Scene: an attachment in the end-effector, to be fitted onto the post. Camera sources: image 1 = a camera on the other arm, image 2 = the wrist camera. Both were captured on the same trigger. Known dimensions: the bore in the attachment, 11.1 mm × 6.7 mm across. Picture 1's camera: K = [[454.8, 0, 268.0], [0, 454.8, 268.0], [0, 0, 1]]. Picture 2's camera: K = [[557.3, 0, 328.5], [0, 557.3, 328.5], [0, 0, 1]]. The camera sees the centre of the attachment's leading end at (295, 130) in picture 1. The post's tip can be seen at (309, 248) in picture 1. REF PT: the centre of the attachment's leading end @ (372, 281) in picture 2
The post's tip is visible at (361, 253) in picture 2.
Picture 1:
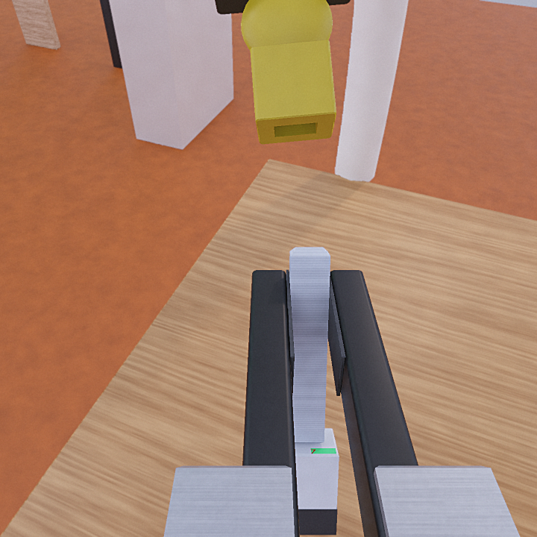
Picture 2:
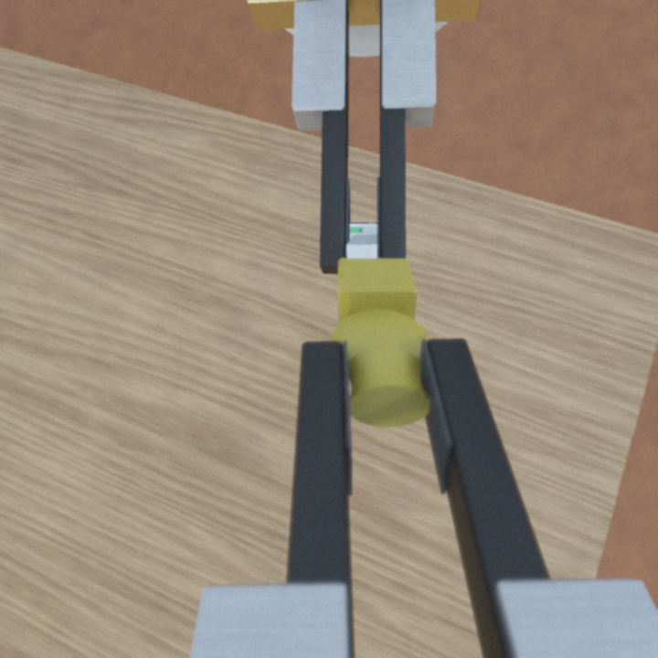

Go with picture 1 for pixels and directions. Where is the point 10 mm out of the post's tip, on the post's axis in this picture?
(310, 210)
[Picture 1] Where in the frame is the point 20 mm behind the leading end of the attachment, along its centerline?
(289, 58)
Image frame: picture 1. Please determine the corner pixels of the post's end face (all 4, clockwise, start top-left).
(295, 247), (323, 247), (324, 249), (296, 249)
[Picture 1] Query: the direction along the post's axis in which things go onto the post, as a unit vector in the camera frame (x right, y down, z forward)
[0.00, 0.97, 0.24]
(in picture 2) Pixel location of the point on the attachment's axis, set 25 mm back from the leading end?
(378, 329)
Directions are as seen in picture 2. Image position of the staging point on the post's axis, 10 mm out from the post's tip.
(361, 256)
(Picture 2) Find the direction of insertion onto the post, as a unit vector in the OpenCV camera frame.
[0.08, -0.23, 0.97]
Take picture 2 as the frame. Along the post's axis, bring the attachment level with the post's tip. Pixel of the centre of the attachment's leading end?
(373, 268)
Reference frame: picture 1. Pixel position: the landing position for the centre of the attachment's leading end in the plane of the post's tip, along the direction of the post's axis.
(294, 244)
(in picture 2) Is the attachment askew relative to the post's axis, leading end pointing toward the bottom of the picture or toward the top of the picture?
Up
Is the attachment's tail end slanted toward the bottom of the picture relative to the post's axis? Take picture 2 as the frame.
Yes
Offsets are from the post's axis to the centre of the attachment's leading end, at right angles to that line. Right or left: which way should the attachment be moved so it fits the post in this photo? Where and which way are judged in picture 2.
left
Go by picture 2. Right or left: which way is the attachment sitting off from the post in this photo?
right
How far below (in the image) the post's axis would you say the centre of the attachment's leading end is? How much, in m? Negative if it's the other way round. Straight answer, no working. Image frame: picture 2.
0.0051
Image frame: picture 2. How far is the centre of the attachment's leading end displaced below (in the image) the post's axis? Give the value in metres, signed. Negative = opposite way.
0.0051
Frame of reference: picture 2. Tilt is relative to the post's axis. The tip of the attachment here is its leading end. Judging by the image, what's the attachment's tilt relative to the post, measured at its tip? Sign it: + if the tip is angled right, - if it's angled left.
-5°
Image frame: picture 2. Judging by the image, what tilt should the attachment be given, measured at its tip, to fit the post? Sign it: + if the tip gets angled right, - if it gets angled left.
5°
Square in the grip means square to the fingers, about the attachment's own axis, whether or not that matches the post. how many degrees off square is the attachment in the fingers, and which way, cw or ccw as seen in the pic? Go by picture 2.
2° cw
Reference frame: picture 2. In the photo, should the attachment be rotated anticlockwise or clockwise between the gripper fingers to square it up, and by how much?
It should be rotated 2° anticlockwise between the fingers.
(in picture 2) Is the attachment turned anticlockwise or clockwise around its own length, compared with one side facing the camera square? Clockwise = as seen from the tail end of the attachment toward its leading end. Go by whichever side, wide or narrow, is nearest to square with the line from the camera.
Clockwise
